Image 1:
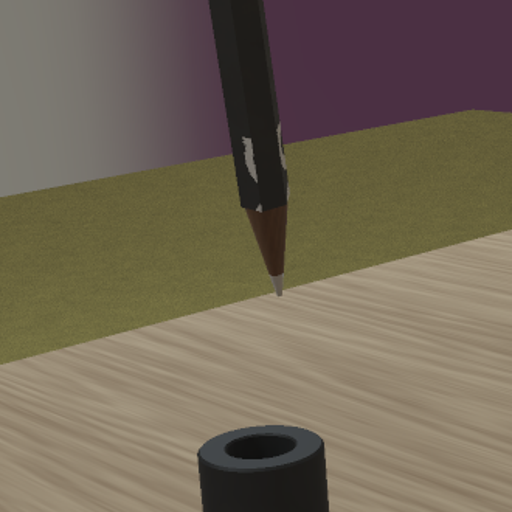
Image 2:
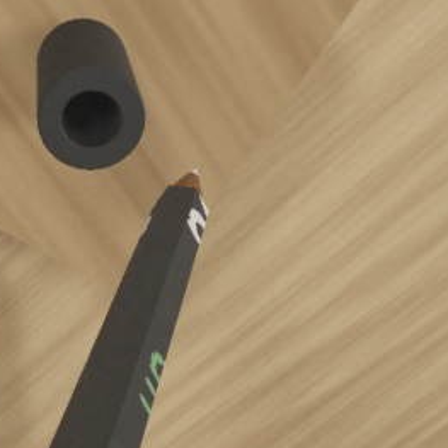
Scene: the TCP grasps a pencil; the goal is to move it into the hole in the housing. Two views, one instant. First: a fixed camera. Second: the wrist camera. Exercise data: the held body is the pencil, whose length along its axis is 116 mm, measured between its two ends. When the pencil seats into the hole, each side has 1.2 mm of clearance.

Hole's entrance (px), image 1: x=260, y=446
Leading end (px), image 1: x=279, y=295
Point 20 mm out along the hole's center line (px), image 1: x=249, y=314
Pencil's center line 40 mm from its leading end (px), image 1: x=242, y=45
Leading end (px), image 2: x=194, y=170
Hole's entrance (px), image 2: x=91, y=120
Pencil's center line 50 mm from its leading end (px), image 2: x=140, y=320
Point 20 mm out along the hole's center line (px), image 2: x=98, y=161
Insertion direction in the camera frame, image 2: [0.00, -0.41, 0.91]
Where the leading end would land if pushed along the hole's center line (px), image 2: x=178, y=131
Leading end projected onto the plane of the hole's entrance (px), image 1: x=288, y=411

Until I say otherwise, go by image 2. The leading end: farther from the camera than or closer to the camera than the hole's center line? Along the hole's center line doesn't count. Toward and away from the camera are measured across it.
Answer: Farther

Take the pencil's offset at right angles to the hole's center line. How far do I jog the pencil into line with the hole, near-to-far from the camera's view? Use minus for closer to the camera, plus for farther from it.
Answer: -6.6 mm

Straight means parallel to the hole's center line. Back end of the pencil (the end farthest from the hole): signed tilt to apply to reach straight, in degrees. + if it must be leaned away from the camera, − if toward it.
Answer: 6°

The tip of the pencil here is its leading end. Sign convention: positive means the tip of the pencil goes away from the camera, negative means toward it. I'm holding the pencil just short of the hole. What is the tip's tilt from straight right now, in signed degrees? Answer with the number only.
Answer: 6
